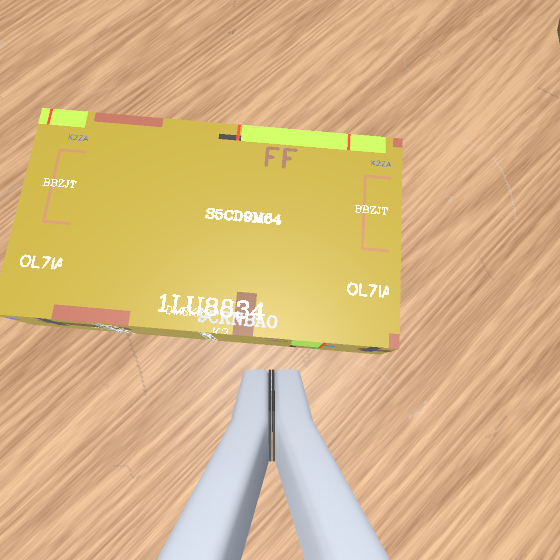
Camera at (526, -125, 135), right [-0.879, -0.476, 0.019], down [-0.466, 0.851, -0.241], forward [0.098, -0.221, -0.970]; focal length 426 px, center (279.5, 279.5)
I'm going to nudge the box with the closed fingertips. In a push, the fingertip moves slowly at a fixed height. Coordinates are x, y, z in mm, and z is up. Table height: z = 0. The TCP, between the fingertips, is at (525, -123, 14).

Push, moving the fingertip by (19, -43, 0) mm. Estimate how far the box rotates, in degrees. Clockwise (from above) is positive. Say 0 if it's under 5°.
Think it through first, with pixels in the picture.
The push goes from (271, 393) to (284, 232).
In the picture, it goes mostly up.
The center of mass is at (214, 233). Projected to the push's height, it's at (212, 229).
The push's line passes right of the center of mass.
Pushing up, right of the center of mass, turns it counterclockwise.
Answer: -27

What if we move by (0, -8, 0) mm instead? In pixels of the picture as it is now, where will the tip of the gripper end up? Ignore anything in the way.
(285, 366)

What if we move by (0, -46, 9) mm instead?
(350, 244)

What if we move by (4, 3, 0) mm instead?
(252, 394)

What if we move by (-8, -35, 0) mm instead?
(354, 299)
